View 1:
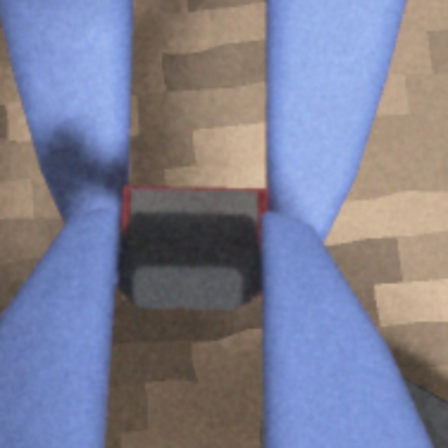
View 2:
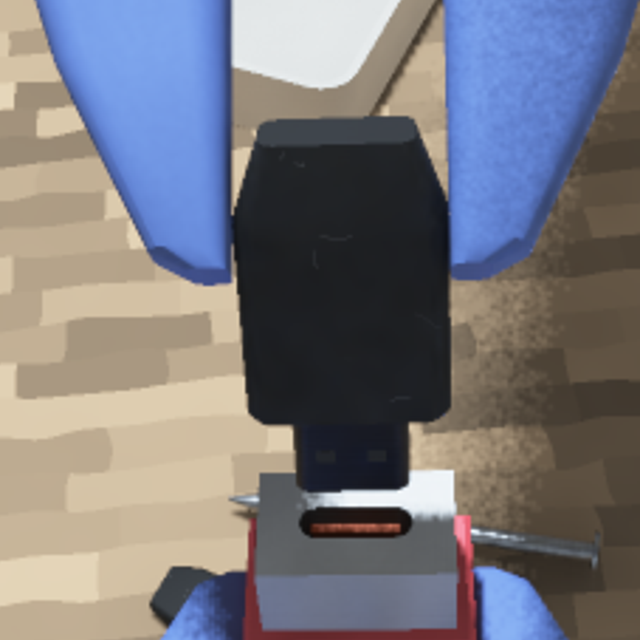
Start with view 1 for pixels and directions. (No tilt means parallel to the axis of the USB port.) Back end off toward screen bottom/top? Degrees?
Toward screen bottom, 19°
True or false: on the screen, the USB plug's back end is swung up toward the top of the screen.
False
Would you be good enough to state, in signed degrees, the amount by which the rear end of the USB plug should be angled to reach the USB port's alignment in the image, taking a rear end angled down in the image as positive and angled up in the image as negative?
-19°
